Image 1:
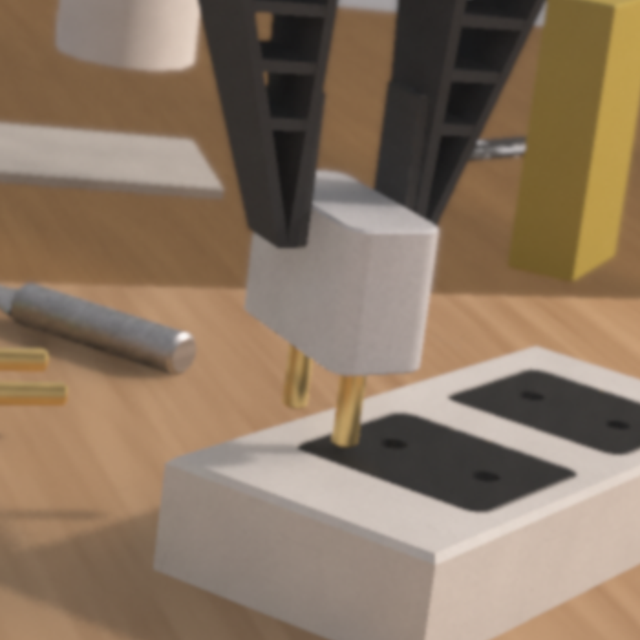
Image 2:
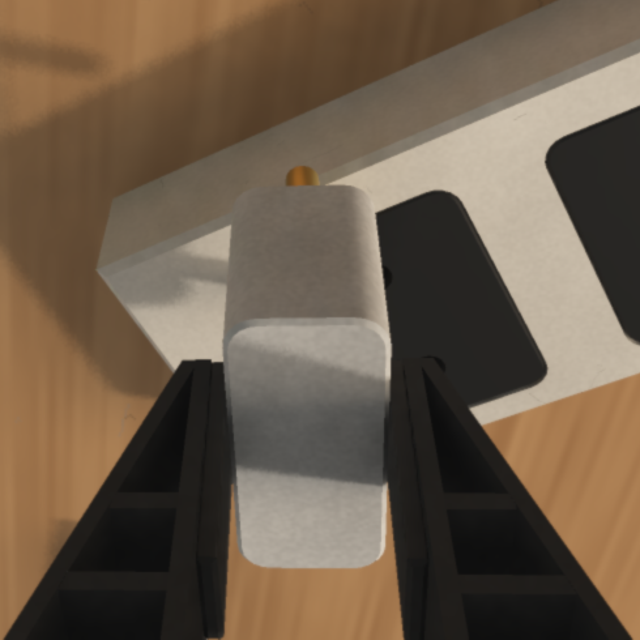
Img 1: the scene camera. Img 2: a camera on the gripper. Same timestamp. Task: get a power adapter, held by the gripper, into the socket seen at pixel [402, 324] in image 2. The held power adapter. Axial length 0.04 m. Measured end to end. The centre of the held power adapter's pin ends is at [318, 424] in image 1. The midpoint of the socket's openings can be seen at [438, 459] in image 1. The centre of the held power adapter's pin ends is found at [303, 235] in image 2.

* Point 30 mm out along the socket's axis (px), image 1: [462, 290]
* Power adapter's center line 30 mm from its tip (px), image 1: [340, 256]
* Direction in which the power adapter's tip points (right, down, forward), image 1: [-0.18, 0.95, 0.25]
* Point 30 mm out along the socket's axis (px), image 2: [424, 486]
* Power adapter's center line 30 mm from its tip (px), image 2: [307, 391]
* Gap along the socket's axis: 1 mm
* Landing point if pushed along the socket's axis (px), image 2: [303, 231]
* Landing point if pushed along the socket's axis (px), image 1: [318, 430]

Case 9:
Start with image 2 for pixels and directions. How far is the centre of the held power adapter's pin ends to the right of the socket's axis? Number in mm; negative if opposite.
-13

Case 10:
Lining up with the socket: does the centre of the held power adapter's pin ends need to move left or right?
Right

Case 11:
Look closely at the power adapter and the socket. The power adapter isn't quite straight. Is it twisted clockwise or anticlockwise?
clockwise

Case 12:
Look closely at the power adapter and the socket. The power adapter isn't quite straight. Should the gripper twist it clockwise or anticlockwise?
anticlockwise

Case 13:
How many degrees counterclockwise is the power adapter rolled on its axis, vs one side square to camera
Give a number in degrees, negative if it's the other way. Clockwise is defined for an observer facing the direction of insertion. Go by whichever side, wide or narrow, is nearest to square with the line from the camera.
0

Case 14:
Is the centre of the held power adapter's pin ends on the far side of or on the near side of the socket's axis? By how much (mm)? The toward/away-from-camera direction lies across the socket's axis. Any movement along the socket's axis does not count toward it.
Near side, 18 mm

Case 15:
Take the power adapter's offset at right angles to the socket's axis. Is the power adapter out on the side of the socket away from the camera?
No

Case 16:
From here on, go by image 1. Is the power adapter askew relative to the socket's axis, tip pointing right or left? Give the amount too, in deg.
0°
